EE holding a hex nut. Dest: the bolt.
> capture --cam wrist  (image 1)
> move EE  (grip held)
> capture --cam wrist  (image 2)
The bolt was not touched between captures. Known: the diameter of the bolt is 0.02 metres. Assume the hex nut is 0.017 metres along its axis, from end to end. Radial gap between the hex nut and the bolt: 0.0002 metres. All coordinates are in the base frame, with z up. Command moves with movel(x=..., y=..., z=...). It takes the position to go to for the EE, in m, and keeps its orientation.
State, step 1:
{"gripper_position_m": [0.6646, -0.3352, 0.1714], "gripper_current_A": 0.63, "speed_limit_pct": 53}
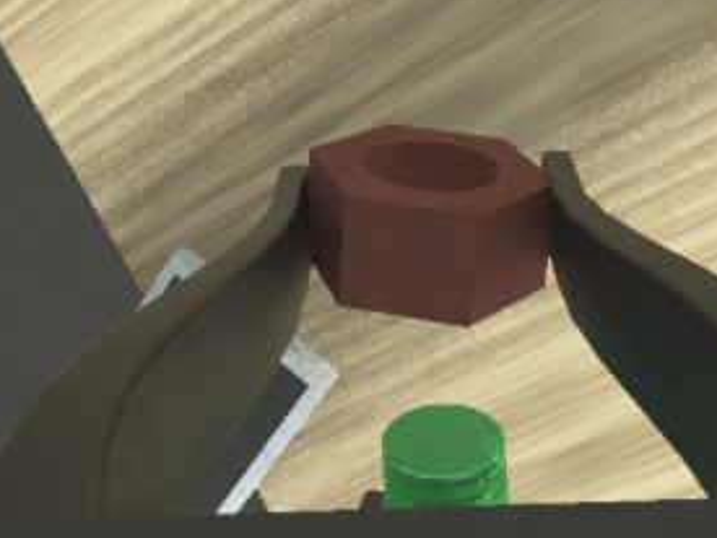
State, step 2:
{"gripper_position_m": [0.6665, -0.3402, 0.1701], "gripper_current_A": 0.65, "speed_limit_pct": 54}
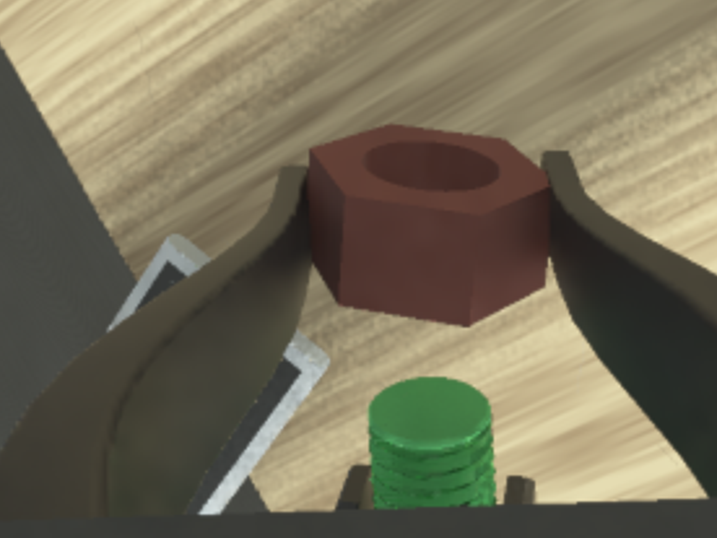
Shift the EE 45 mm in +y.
movel(x=0.6665, y=-0.2952, z=0.1701)
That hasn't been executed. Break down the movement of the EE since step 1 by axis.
[0.0019, -0.0050, -0.0013]
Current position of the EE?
[0.6665, -0.3402, 0.1701]
